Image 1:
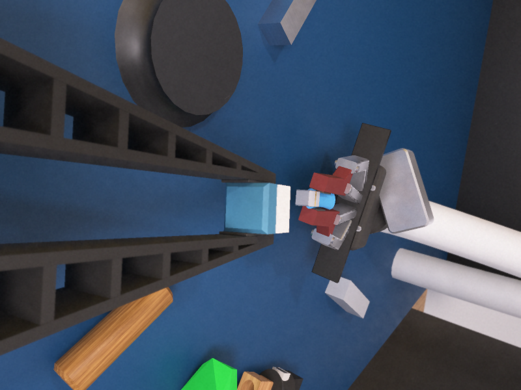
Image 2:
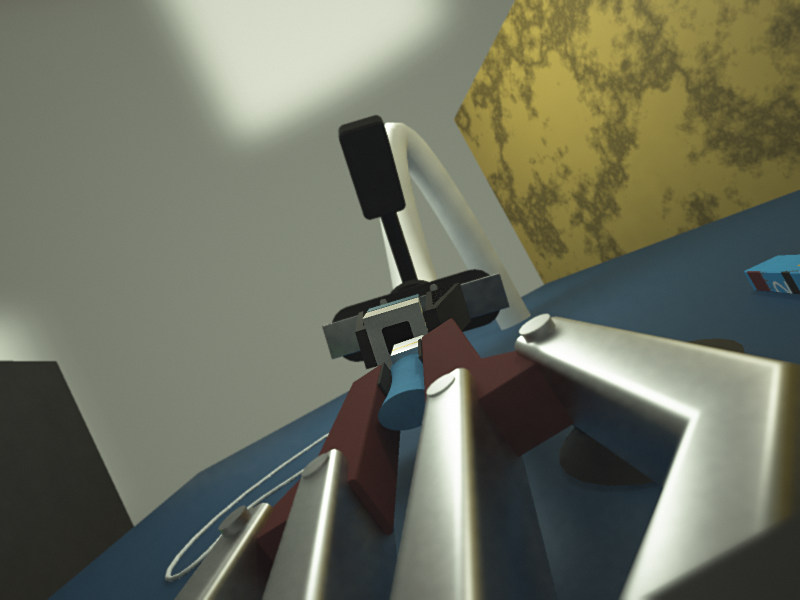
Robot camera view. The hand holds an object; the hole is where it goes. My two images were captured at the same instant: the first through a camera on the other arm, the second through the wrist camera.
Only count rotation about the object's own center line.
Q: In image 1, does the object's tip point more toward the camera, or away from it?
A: Toward

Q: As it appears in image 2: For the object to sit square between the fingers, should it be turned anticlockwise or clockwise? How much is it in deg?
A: Anticlockwise, 14°

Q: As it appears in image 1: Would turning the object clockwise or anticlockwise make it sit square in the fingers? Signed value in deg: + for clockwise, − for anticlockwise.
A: 14
